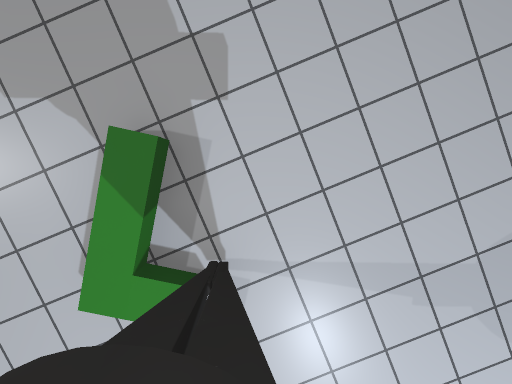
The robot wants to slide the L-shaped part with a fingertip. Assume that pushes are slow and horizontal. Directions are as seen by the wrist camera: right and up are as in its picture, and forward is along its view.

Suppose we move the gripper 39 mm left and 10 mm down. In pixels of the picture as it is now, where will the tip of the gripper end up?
(157, 282)

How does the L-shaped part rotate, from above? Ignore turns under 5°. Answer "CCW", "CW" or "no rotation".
CW

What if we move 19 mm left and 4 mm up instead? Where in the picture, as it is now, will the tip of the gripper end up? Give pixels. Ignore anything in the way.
(188, 260)
